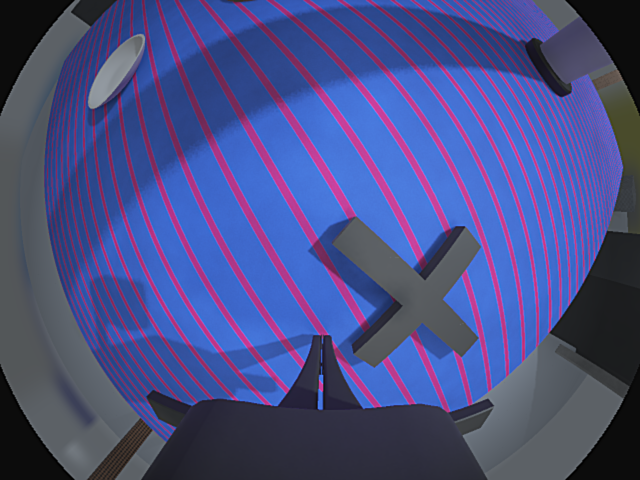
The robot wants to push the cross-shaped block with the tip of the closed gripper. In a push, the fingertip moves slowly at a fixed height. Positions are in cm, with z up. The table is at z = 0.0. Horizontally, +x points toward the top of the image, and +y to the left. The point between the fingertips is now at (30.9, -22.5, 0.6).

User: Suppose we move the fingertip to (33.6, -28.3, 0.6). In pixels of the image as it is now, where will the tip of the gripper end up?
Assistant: (415, 295)

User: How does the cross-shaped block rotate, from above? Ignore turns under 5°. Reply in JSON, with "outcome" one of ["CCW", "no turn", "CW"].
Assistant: {"outcome": "no turn"}

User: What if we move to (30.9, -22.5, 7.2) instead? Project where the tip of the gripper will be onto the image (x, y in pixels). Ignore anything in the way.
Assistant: (319, 422)

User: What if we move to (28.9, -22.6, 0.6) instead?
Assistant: (323, 362)

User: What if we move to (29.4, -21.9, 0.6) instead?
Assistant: (312, 356)

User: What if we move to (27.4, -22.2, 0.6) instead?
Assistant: (317, 377)

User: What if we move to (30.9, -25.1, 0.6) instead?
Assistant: (362, 336)
